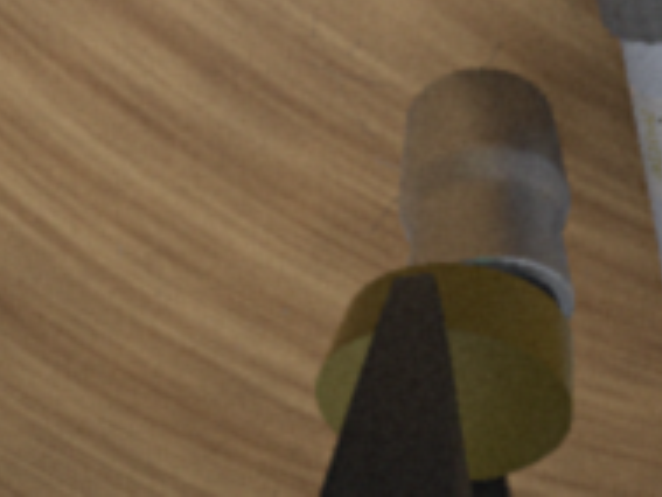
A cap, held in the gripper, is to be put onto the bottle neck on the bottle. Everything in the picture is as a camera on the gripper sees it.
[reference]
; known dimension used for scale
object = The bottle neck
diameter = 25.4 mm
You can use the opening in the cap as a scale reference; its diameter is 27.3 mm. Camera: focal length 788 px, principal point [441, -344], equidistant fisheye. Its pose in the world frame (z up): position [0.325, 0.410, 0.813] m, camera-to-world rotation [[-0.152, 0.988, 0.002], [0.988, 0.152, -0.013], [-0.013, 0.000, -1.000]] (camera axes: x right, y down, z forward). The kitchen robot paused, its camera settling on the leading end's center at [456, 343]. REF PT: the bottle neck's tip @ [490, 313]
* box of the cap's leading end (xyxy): [342, 261, 573, 412]
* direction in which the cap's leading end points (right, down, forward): [0.14, 0.12, 0.98]
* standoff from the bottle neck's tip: 9.9 mm
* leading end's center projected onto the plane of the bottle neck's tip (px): [456, 297]
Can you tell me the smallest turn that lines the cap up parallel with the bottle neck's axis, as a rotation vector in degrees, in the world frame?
[-8, 6, 0]
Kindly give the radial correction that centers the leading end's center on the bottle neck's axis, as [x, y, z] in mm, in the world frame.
[3.3, 5.6, 0.0]
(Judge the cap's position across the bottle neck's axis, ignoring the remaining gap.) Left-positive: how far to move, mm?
-4.9 mm
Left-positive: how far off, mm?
4.9 mm
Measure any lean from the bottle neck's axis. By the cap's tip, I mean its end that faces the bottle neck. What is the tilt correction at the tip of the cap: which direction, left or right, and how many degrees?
Left, 7.0°
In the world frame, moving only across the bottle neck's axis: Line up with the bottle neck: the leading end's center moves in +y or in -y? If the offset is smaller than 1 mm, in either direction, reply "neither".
+y
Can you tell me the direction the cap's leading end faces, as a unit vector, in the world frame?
[0.10, 0.14, -0.98]
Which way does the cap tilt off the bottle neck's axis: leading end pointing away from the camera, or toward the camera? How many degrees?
away, 7.1 degrees
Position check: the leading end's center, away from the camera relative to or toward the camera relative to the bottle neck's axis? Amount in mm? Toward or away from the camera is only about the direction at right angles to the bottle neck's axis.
toward, 4.3 mm
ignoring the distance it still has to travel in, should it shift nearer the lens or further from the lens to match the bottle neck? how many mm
further from the lens, 4.3 mm
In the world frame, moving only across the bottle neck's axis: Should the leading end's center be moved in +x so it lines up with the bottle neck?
yes
